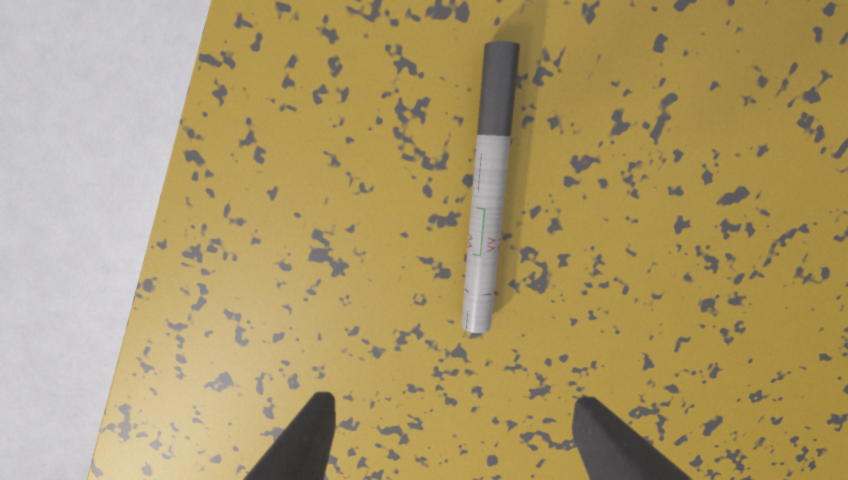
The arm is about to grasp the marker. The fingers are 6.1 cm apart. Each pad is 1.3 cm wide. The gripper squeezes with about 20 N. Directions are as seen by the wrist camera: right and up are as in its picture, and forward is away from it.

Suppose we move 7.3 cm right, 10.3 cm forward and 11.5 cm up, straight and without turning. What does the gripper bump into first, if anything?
The marker

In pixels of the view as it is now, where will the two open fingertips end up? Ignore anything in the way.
(522, 101) and (641, 105)

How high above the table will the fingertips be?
-1.0 cm

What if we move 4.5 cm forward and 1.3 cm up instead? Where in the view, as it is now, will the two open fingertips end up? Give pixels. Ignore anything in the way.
(362, 322) and (527, 326)

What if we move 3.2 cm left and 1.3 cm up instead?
(210, 362) and (448, 367)
